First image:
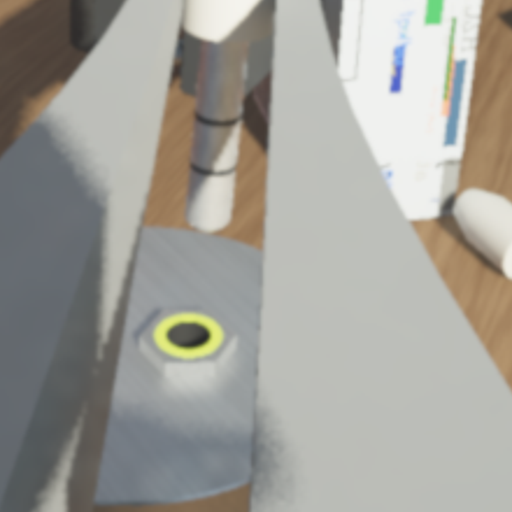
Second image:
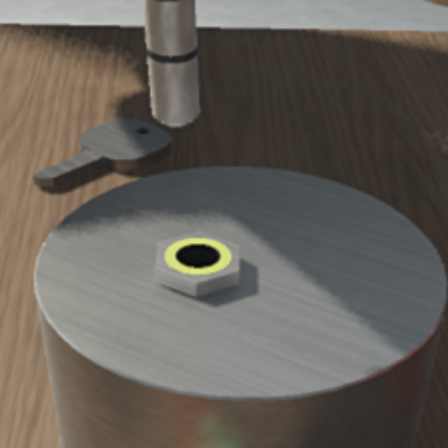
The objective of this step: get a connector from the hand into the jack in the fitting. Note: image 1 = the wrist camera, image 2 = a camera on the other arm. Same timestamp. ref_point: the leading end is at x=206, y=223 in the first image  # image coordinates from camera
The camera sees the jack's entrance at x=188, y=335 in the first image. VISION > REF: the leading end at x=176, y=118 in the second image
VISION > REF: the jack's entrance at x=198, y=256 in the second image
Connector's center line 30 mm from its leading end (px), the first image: x=226, y=25
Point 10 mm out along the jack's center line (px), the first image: x=190, y=279
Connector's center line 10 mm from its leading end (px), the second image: x=171, y=44
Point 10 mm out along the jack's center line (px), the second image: x=197, y=196
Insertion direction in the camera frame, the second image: [-0.05, 0.73, 0.69]
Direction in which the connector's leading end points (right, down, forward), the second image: [-0.03, 0.67, 0.74]
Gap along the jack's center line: 21.1 mm
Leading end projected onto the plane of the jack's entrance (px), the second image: x=180, y=252
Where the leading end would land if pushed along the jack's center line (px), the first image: x=202, y=344
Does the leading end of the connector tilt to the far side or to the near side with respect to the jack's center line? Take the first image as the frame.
Near side
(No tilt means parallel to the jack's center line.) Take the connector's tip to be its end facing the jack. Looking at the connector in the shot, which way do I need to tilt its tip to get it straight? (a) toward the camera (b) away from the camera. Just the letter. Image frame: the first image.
b
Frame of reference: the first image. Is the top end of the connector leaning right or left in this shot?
Right.
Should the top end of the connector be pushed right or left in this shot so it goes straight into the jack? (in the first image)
Left.
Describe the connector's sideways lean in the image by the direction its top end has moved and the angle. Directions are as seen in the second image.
Left, 2°
